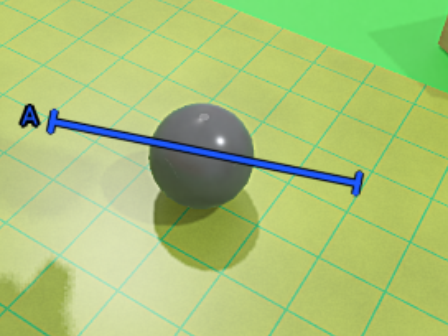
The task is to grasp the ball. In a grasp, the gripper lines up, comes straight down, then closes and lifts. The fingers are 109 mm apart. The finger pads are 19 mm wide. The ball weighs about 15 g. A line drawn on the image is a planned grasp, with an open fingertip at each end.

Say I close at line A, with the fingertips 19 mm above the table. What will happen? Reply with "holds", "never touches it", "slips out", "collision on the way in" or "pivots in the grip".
holds
